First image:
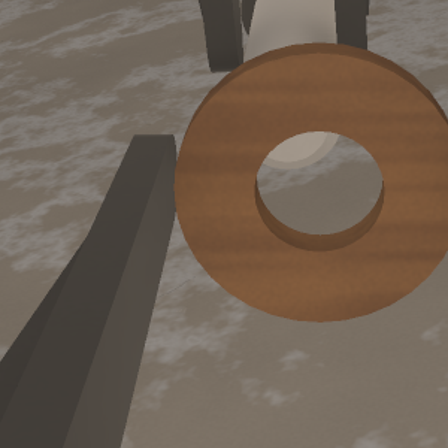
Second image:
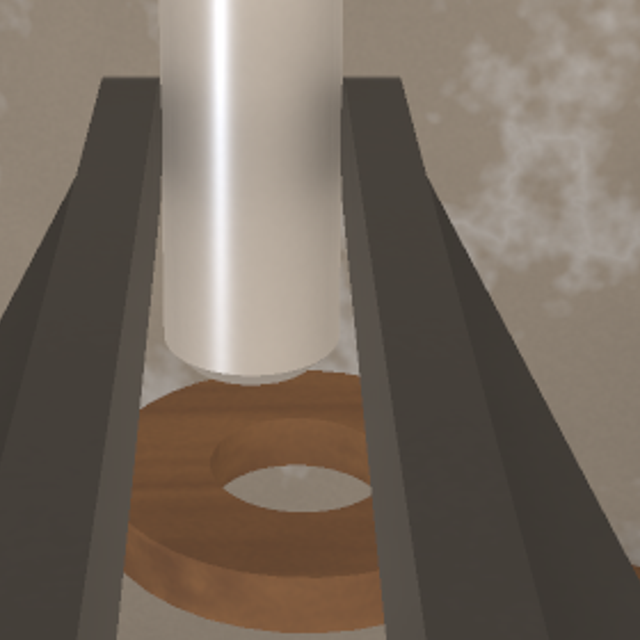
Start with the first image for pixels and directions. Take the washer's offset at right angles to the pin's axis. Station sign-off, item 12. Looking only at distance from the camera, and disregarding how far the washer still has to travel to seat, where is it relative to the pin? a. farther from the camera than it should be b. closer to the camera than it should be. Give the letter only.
a
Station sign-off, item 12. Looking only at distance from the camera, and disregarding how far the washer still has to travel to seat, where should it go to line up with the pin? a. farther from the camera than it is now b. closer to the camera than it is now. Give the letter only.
b
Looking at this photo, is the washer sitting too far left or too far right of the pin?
It's sitting too far right.
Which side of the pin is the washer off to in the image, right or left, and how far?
Right, 5 mm
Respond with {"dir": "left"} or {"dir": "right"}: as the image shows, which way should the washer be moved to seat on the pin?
{"dir": "left"}
